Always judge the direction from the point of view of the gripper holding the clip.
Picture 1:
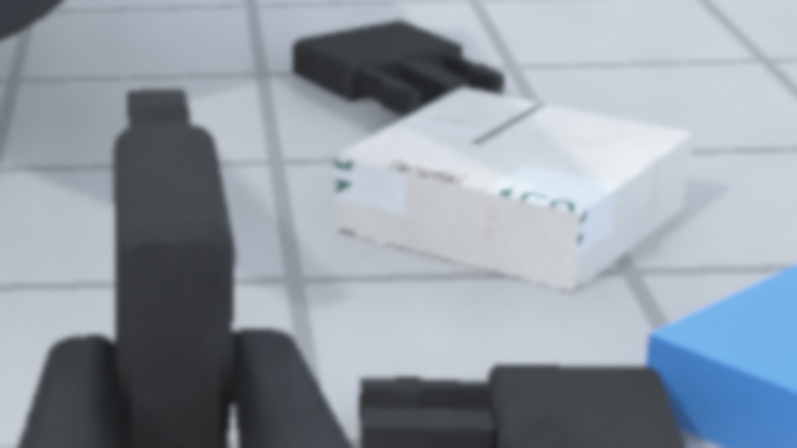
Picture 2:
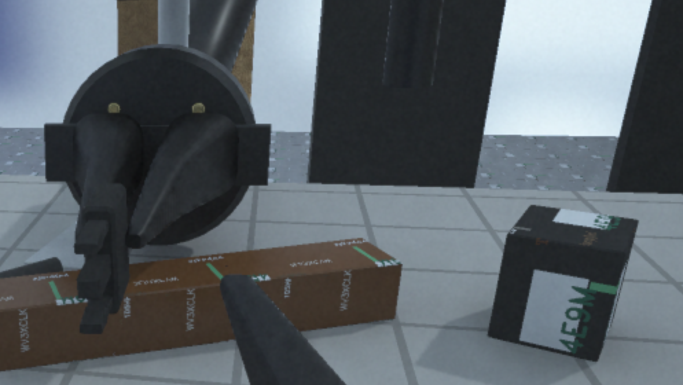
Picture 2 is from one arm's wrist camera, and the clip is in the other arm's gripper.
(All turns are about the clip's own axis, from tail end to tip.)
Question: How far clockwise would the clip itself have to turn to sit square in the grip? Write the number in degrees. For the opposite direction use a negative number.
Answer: -2
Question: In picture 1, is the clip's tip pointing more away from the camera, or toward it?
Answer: Away
